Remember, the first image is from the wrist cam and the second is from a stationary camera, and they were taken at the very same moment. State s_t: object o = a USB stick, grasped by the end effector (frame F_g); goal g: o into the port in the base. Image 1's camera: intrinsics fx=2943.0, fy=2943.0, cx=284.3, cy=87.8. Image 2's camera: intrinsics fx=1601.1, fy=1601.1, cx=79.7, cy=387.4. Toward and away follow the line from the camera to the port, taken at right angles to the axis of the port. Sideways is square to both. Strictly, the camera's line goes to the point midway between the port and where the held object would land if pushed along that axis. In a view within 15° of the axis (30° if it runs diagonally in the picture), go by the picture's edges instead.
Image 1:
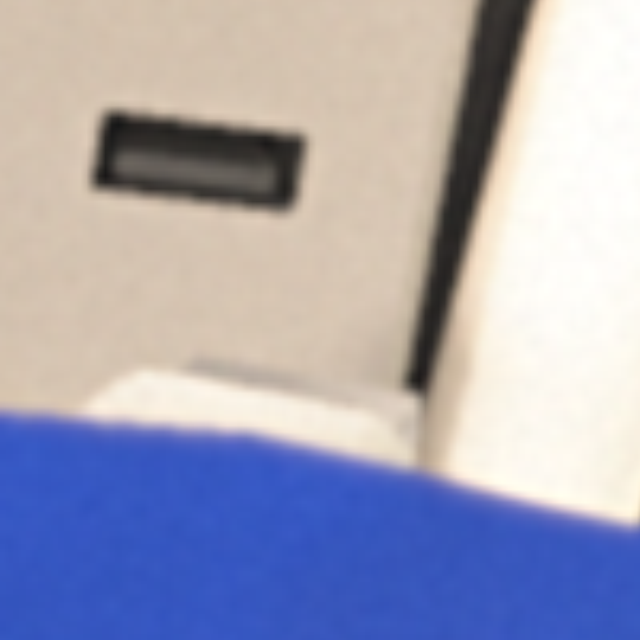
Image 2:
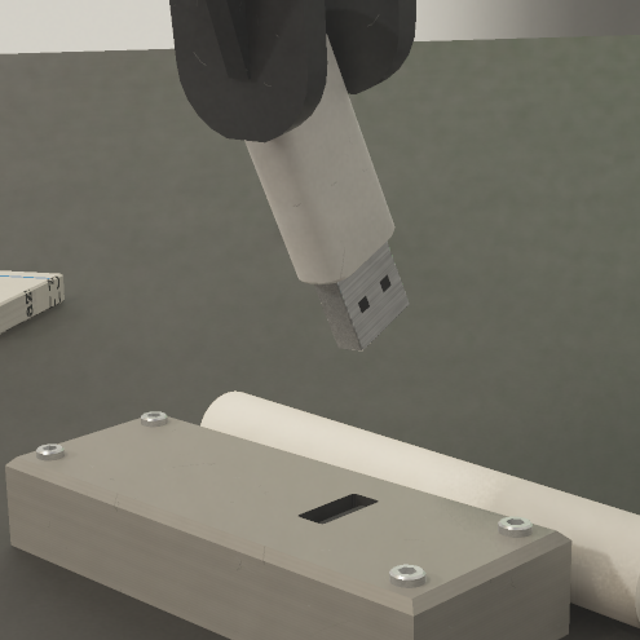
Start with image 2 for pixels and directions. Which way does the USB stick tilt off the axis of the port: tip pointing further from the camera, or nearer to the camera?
further
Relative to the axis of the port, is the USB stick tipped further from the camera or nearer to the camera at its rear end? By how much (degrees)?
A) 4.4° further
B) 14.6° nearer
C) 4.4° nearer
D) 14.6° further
B
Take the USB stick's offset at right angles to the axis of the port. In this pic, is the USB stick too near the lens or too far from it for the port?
Too near
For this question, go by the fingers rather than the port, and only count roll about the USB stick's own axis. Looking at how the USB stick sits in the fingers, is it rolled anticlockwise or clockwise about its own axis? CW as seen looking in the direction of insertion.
clockwise
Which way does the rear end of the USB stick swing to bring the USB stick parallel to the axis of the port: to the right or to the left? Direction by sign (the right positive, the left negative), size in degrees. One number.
17.6
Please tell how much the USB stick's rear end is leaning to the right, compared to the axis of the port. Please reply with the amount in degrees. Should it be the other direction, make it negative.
-17.6
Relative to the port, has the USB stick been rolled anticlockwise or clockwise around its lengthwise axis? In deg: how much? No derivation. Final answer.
anticlockwise, 2.4°
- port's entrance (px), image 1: (199, 162)
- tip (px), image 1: (303, 416)
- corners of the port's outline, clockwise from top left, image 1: (101, 107), (310, 133), (295, 215), (87, 190)
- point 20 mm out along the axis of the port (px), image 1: (246, 271)
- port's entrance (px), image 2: (338, 508)
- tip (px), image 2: (374, 326)
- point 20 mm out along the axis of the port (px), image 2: (337, 378)
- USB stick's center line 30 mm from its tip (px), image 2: (305, 140)
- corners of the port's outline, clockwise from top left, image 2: (296, 515), (353, 493), (380, 501), (322, 524)
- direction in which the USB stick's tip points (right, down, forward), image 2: [0.39, 0.81, 0.44]
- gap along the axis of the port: 28 mm
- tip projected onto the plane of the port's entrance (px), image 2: (375, 511)
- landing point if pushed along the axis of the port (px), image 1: (229, 243)
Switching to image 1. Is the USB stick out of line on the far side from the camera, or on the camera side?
On the far side from the camera, 5 mm.
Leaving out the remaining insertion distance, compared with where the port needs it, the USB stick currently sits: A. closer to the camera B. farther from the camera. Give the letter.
B
